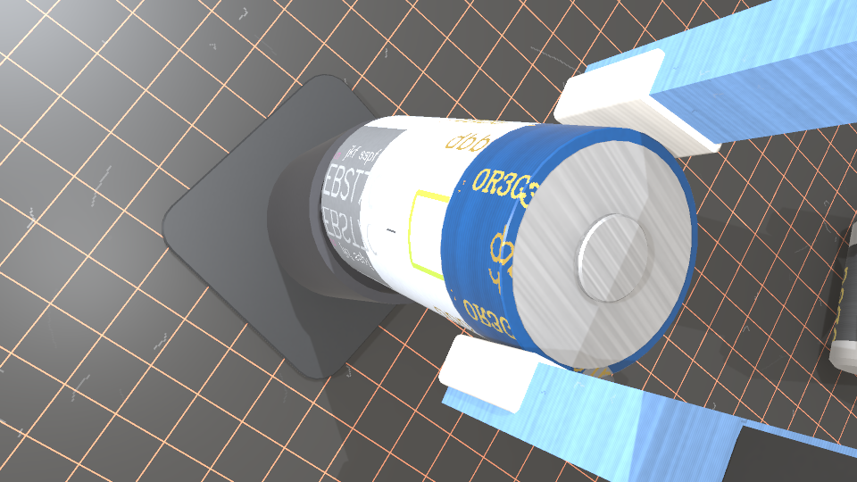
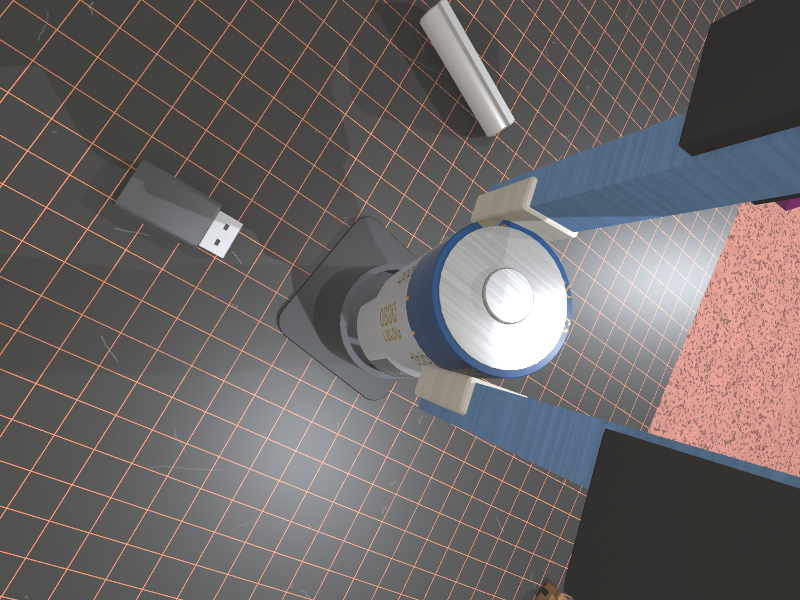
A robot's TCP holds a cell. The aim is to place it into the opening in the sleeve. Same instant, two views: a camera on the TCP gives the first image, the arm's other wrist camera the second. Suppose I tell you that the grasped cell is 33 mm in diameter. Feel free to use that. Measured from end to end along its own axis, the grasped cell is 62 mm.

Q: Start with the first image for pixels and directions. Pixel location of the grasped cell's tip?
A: (398, 199)
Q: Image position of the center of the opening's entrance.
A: (400, 210)
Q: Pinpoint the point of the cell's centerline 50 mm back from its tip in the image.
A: (555, 242)
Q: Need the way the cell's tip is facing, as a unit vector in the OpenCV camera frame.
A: [-0.47, -0.17, 0.86]
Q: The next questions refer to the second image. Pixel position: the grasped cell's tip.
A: (405, 327)
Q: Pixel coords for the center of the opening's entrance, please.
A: (396, 321)
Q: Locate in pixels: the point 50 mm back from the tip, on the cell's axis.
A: (480, 304)
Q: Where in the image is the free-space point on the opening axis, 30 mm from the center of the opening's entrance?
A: (439, 330)
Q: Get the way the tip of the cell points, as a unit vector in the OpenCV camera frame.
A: [-0.32, 0.16, 0.93]
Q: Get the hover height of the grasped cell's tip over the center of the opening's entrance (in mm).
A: 3.4 mm
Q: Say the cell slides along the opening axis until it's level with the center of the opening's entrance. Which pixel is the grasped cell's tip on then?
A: (401, 326)
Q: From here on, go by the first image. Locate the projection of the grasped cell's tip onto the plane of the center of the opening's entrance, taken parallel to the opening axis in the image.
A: (392, 200)
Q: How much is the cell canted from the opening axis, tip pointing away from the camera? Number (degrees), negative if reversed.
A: -1
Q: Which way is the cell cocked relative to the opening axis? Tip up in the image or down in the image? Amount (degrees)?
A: Up, 12 degrees
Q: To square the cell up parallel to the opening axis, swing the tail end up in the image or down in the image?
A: Up
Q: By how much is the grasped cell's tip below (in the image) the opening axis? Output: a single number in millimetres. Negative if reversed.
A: -2.3
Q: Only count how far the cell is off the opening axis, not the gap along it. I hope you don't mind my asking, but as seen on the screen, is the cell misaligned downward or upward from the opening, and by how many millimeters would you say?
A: Upward, 2.3 mm
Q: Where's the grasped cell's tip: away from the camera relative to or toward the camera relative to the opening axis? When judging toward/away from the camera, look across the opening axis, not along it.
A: Toward
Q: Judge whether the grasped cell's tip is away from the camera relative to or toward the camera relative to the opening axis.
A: Toward
